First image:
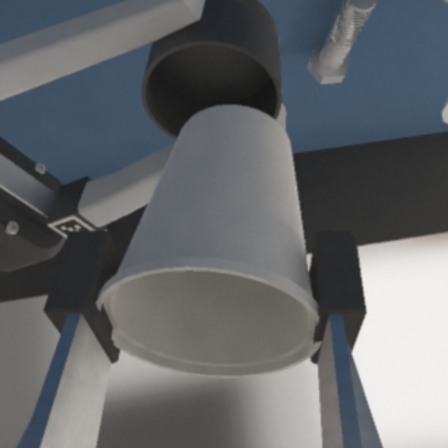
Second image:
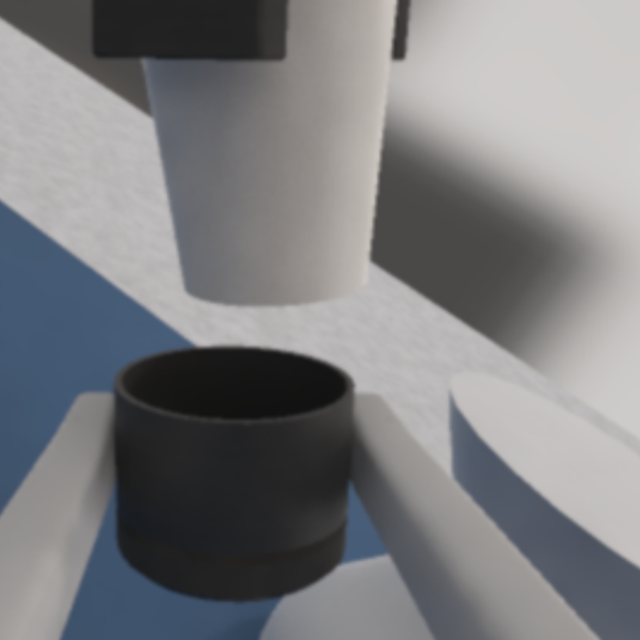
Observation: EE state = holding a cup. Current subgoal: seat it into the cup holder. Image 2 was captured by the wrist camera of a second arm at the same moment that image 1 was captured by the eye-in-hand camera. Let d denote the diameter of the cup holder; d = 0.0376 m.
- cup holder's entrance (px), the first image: [212, 100]
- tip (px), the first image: [234, 149]
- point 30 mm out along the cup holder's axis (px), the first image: [204, 180]
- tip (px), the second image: [274, 281]
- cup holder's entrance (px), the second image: [234, 379]
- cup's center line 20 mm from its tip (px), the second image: [269, 161]
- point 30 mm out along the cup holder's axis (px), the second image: [237, 199]
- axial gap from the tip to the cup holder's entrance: 15.8 mm
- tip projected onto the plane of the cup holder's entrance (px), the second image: [271, 372]
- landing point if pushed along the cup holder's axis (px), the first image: [236, 110]
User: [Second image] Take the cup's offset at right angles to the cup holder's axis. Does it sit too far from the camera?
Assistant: Yes.
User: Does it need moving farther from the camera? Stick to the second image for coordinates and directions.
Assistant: No.
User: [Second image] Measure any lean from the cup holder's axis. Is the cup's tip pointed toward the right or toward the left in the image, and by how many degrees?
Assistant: Toward the right, 4°
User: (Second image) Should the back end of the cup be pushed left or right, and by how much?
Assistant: Right, 4°
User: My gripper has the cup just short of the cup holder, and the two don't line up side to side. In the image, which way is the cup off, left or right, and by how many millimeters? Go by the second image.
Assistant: Right, 6.3 mm
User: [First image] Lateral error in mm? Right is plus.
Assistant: 7.2 mm
